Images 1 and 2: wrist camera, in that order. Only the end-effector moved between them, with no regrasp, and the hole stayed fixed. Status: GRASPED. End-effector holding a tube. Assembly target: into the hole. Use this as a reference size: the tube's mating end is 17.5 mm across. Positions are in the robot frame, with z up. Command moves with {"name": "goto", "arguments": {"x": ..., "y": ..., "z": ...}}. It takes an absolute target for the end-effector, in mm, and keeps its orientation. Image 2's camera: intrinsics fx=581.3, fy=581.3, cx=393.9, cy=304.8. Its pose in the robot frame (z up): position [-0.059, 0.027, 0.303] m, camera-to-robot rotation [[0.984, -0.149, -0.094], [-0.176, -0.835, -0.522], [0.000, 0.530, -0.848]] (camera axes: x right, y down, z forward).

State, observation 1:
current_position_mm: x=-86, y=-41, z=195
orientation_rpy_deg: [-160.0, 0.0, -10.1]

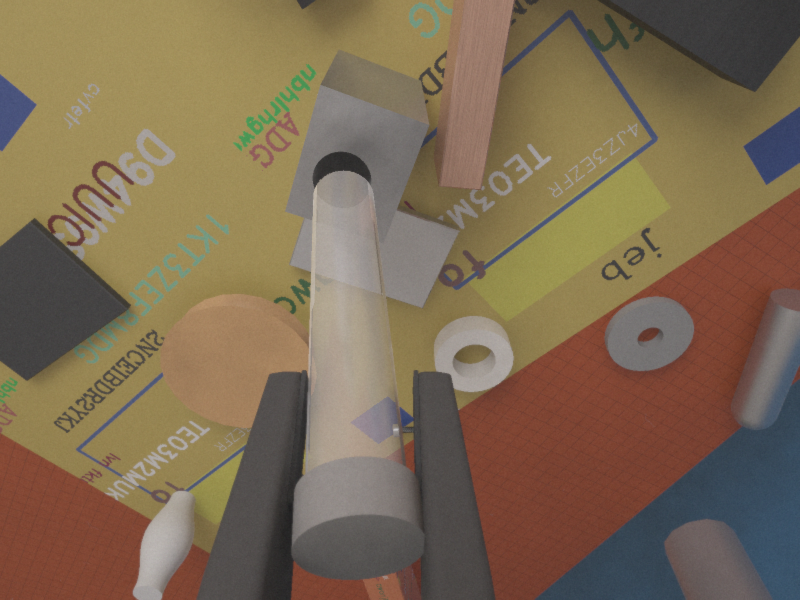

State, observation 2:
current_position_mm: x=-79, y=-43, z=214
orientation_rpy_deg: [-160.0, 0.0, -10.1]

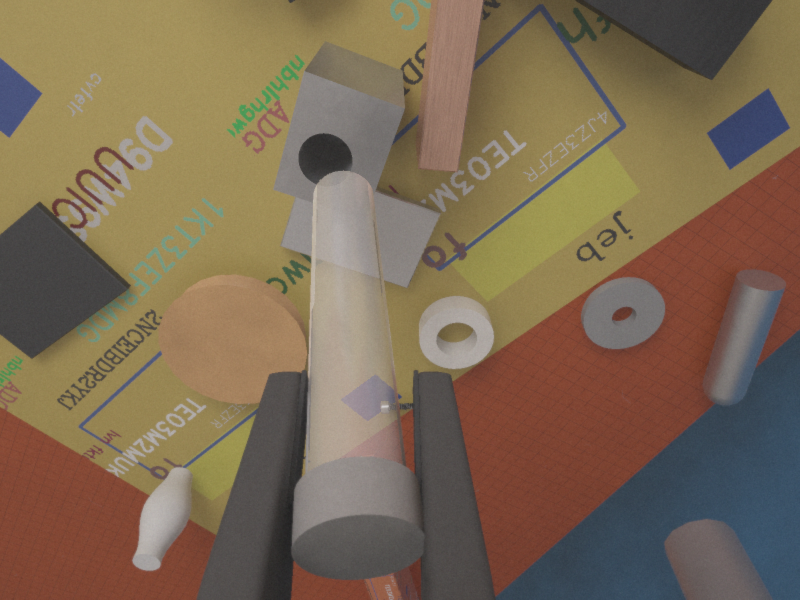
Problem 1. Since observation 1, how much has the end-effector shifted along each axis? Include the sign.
x=7, y=-2, z=19

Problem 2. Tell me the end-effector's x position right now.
-79

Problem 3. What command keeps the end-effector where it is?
{"name": "goto", "arguments": {"x": -79, "y": -43, "z": 214}}

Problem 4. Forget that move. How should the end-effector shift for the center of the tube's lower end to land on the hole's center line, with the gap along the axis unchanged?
{"name": "goto", "arguments": {"x": -89, "y": -44, "z": 214}}
